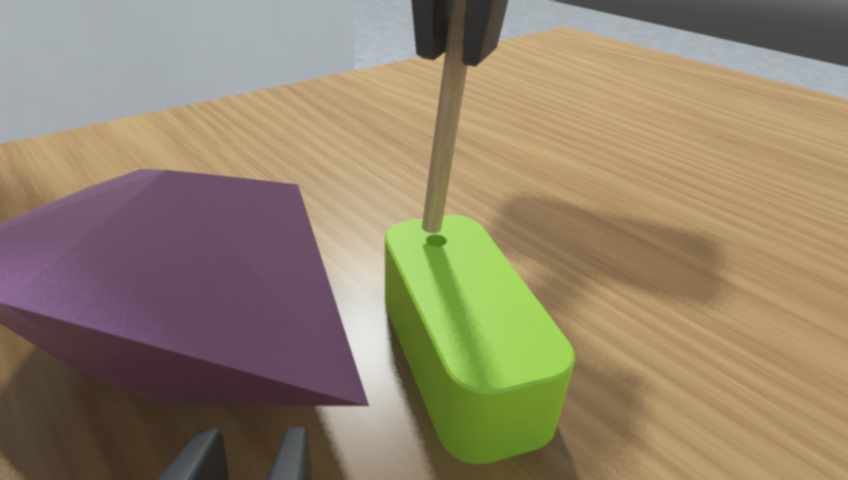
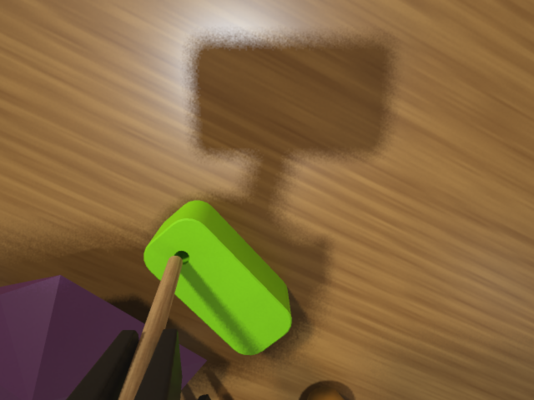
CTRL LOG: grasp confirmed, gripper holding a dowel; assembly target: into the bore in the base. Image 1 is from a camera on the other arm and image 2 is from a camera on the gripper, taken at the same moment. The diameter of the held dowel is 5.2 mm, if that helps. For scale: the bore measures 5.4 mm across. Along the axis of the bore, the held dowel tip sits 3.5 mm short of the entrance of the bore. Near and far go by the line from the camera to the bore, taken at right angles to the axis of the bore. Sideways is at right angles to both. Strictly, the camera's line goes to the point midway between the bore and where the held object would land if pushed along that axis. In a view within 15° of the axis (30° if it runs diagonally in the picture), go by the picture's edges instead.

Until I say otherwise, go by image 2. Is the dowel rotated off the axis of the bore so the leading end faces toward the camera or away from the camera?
away
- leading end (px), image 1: (431, 227)
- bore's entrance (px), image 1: (436, 240)
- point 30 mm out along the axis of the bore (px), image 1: (443, 132)
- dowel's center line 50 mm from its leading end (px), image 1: (461, 27)
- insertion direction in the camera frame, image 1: [-0.04, 0.83, 0.56]
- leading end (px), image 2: (175, 262)
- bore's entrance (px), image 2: (181, 257)
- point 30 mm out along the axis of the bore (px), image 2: (161, 303)
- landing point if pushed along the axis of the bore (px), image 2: (177, 258)
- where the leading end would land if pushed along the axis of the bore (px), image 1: (430, 238)

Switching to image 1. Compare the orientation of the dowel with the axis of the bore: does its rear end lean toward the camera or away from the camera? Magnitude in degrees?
toward, 1 degree

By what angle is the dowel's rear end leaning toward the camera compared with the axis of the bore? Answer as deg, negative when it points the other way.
1
